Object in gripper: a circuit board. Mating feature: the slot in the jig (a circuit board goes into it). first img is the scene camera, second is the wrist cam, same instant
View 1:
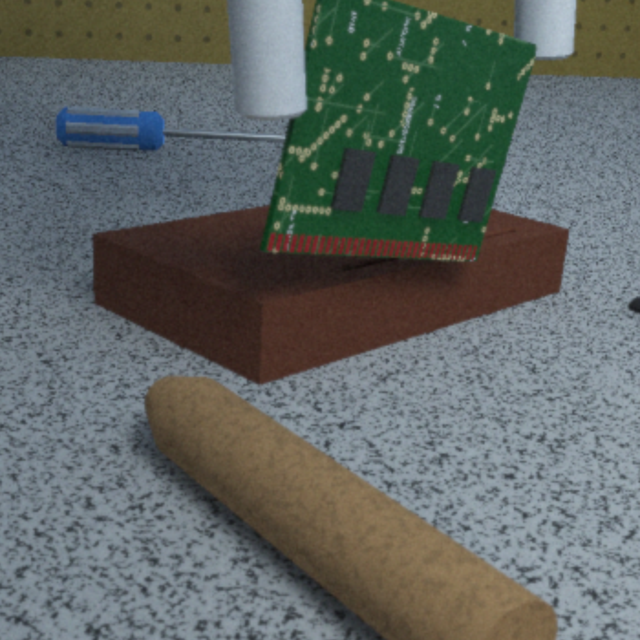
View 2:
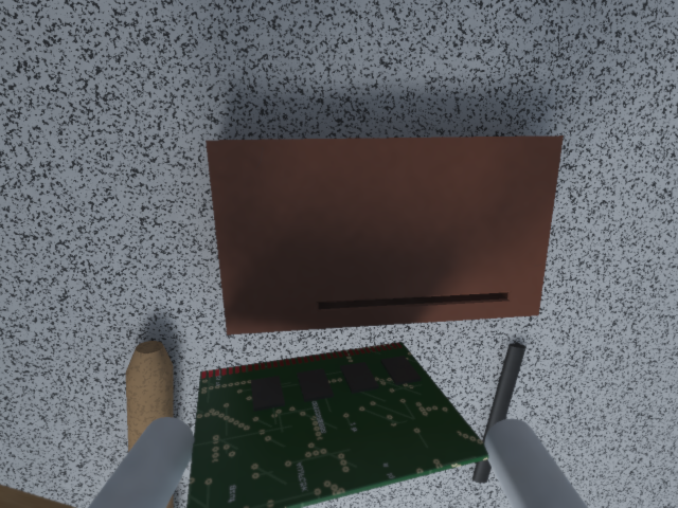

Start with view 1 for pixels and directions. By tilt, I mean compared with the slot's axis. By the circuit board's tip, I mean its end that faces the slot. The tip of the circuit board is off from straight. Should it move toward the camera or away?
away

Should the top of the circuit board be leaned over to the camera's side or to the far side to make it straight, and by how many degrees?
To the camera's side, 6 degrees.

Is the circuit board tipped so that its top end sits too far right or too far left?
right

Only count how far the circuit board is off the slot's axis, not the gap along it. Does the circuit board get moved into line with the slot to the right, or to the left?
right

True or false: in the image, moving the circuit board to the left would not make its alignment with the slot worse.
False

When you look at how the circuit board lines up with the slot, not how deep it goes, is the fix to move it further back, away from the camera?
Yes
